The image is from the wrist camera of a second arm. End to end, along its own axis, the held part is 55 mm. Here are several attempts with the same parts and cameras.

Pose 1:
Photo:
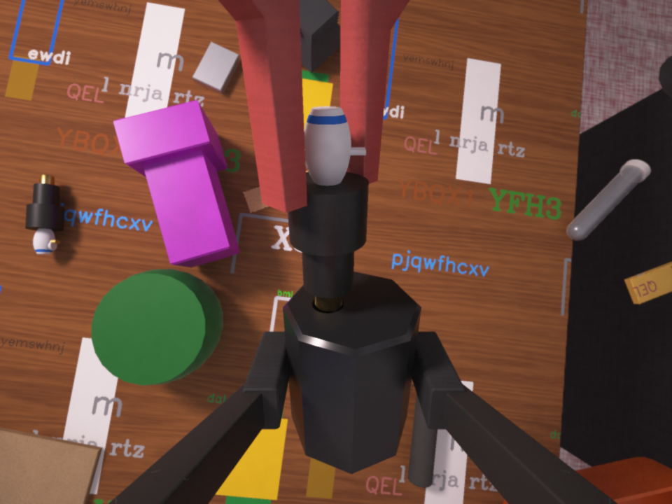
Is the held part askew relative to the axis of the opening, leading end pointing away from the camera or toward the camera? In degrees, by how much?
0 degrees
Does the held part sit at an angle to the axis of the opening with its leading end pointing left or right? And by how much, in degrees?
0 degrees
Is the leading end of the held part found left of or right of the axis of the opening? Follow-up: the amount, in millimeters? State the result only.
0.2 mm right
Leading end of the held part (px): (328, 303)
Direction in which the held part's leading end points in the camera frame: [0.00, 0.89, 0.46]

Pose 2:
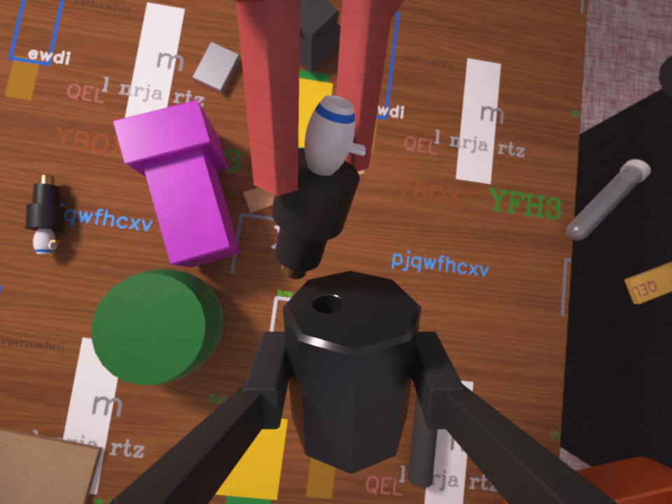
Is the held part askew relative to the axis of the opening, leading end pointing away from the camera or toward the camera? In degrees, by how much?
14 degrees away
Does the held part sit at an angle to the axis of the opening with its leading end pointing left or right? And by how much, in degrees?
14 degrees left
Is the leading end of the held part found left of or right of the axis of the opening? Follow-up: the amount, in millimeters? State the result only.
10.1 mm left
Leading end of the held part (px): (294, 270)
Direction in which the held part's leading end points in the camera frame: [-0.26, 0.73, 0.63]

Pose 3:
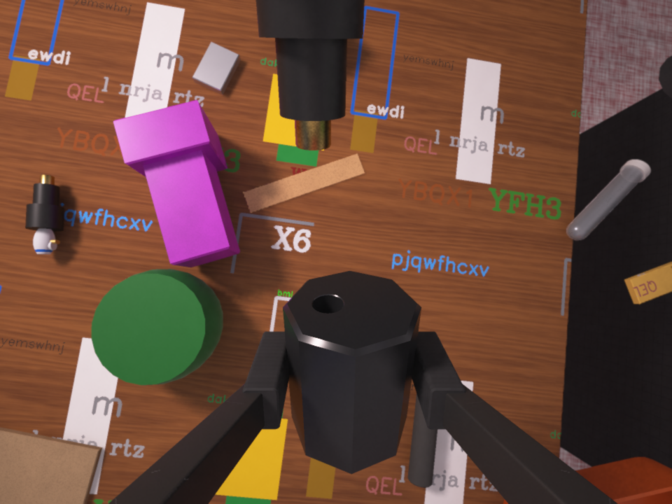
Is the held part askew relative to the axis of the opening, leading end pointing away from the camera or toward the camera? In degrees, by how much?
3 degrees away
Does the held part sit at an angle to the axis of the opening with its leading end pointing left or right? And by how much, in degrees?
1 degree left
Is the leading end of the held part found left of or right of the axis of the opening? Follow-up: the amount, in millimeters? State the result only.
3.1 mm left
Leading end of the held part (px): (313, 145)
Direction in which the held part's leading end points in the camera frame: [-0.01, 0.86, 0.52]

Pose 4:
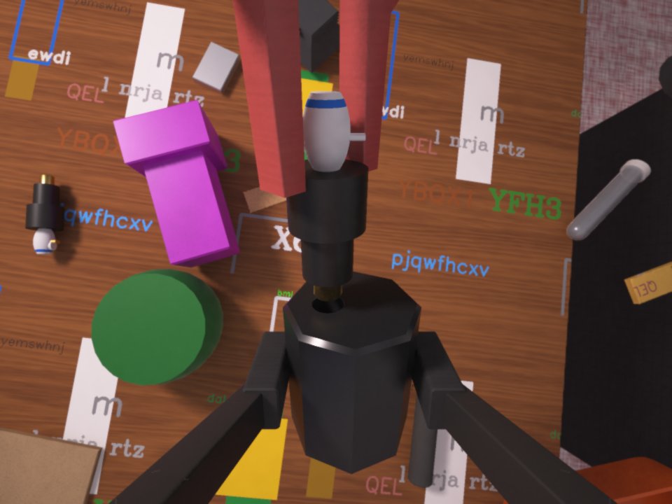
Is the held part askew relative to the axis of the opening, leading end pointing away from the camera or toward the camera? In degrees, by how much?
0 degrees
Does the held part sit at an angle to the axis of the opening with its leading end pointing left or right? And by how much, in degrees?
0 degrees
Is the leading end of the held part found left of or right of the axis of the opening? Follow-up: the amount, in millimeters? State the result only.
0.0 mm
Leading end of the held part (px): (327, 293)
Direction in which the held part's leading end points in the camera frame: [0.00, 0.89, 0.46]

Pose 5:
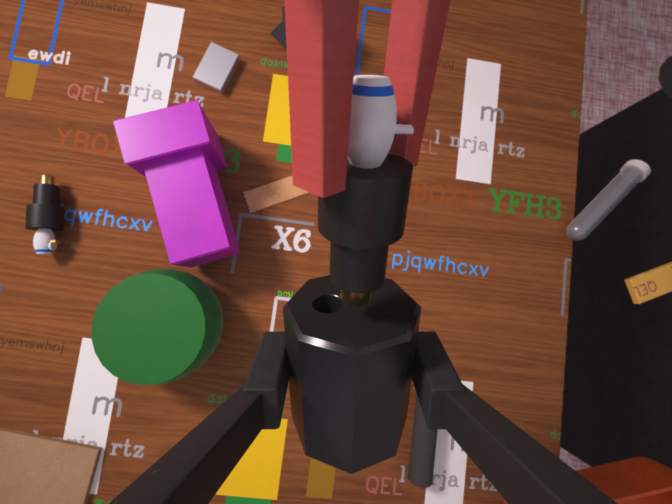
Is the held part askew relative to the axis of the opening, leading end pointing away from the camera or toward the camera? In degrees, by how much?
4 degrees away
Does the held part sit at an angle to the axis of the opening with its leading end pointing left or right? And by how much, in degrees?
2 degrees left
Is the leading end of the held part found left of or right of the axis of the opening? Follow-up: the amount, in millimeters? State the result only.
7.9 mm right
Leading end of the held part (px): (355, 297)
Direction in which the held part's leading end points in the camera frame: [-0.03, 0.85, 0.52]

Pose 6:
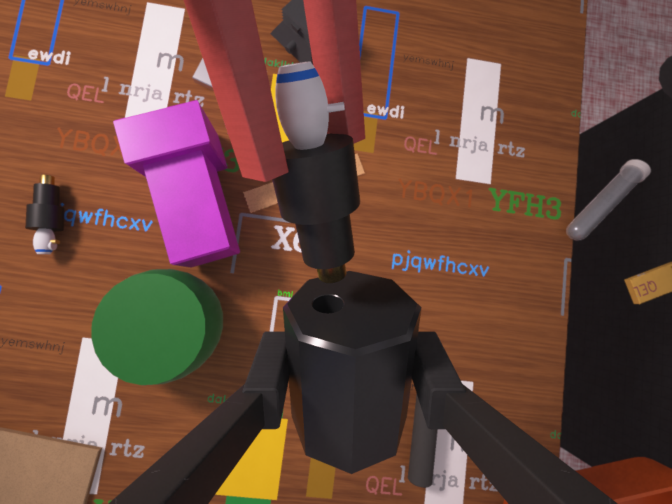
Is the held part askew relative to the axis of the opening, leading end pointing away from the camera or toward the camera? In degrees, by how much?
3 degrees away
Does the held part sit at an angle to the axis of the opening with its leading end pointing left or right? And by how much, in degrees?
8 degrees right
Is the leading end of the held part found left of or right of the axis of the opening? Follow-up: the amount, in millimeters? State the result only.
1.4 mm right
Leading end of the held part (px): (332, 275)
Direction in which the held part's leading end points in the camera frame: [0.14, 0.85, 0.50]

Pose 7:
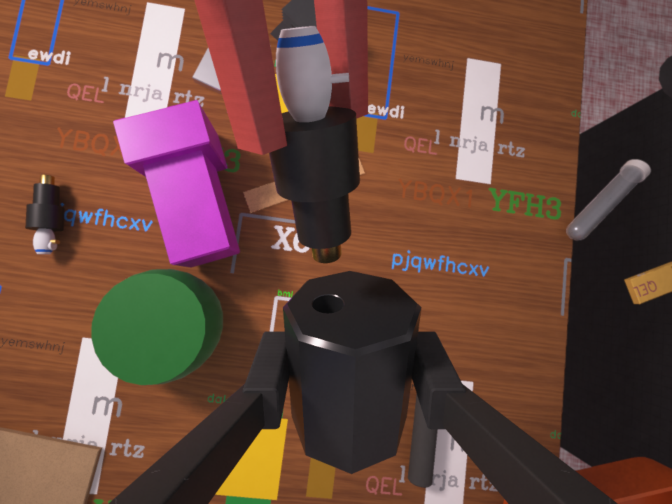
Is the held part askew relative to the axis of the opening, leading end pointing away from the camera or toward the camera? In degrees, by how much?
6 degrees away
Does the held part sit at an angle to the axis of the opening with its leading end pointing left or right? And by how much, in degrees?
5 degrees right
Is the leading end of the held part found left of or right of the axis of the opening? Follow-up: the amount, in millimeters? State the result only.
0.1 mm left
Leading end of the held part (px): (327, 255)
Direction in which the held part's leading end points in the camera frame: [0.09, 0.83, 0.55]

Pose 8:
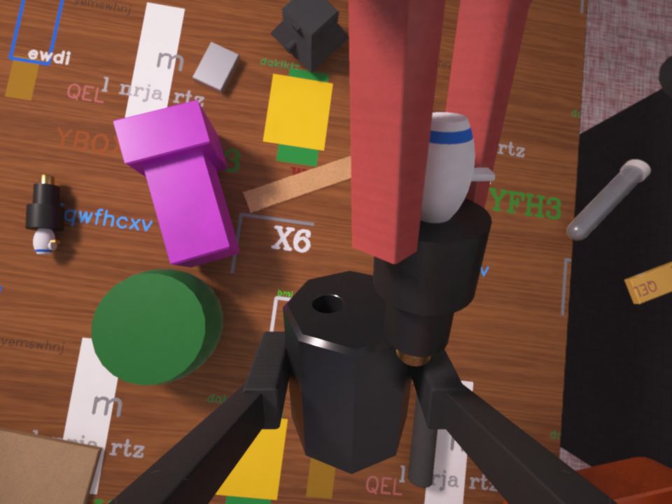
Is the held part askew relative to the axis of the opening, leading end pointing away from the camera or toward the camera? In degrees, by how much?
5 degrees away
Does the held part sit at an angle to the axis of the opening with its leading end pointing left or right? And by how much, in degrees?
1 degree right
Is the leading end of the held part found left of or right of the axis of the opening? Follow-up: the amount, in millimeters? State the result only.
23.5 mm right
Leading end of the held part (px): (413, 353)
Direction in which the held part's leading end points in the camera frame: [0.02, 0.84, 0.54]
